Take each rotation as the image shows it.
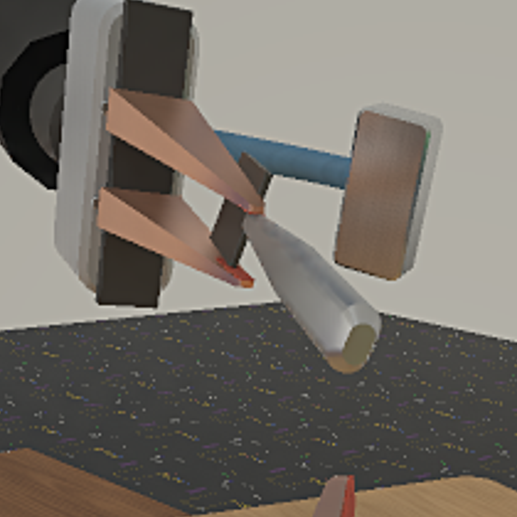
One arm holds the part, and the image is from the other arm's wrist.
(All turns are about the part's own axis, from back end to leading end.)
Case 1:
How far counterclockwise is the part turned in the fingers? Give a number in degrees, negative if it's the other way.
-13
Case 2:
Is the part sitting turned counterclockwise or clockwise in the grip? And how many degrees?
clockwise, 13°
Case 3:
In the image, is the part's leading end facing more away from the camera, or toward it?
toward
